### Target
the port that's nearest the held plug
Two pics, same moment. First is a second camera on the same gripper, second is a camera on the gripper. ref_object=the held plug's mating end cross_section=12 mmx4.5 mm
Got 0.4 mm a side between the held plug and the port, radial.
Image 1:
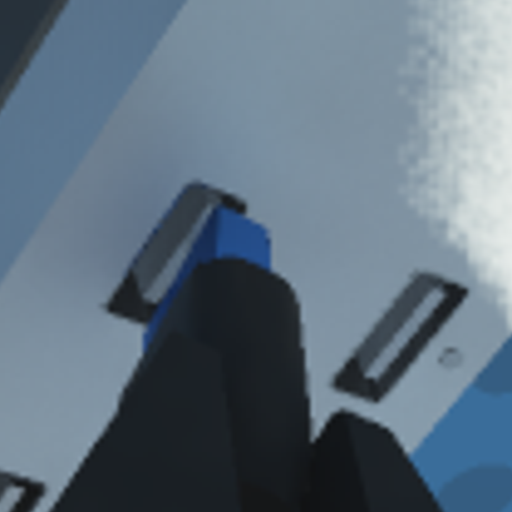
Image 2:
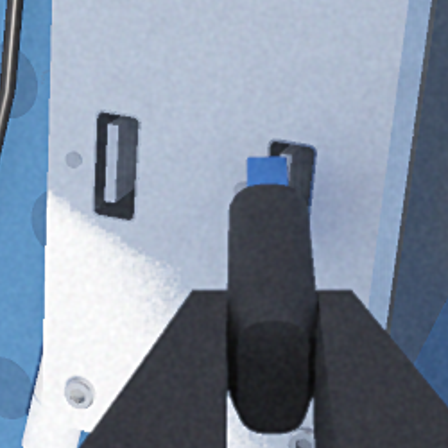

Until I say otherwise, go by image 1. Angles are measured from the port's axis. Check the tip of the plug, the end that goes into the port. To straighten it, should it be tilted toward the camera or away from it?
Toward the camera
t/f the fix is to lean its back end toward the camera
false
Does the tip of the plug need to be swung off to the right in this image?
No.
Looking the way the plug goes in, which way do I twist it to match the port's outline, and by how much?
Clockwise, 4°
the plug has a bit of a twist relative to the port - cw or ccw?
ccw
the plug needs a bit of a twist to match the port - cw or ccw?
cw
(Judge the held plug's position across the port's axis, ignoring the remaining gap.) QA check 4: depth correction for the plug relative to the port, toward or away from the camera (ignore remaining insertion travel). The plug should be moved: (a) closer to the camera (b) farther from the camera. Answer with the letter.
a
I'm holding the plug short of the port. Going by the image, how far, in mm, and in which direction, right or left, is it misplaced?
2 mm, right
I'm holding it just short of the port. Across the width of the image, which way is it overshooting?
To the right.
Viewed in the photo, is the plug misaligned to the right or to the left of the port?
Right
